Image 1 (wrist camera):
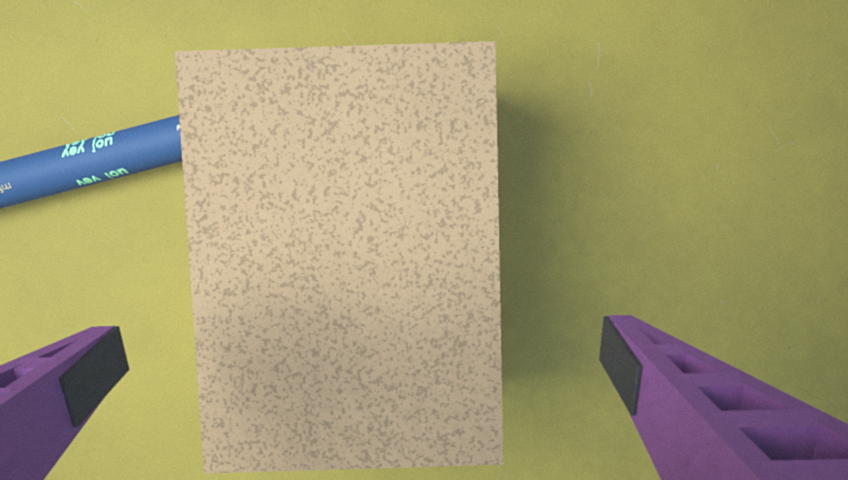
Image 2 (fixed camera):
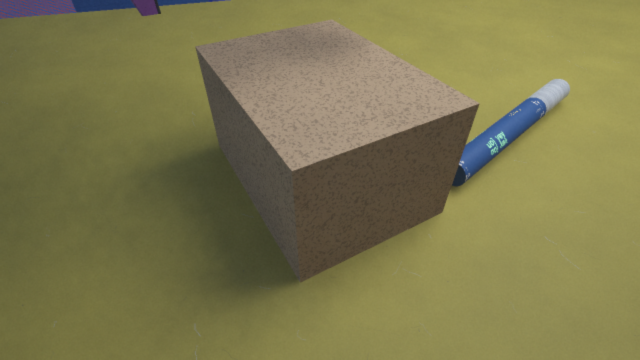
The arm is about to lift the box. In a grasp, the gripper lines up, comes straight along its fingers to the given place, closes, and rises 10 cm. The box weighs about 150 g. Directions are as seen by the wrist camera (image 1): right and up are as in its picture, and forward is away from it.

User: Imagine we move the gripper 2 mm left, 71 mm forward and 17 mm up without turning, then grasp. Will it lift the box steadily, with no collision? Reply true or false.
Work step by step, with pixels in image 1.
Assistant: Open fingertips: [235, 256] and [527, 250]
Their height above the table: 21 mm
Way in: clear.
The fingers overlap it by 45 mm from their tips.
Width at the pads: 82 mm
Once gripped, the pads press on it head-on.
Weight: about 150 g
Center of mass: [358, 251]
The pads can hold that.
Answer: true

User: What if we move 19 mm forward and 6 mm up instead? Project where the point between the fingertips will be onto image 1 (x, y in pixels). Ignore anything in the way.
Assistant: [371, 304]

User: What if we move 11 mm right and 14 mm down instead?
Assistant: [416, 408]

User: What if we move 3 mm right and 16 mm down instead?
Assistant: [378, 417]

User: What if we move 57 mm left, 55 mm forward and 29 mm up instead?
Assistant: [201, 215]

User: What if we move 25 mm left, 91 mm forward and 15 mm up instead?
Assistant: [323, 258]

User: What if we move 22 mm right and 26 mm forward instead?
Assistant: [459, 323]

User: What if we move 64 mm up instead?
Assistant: [362, 42]
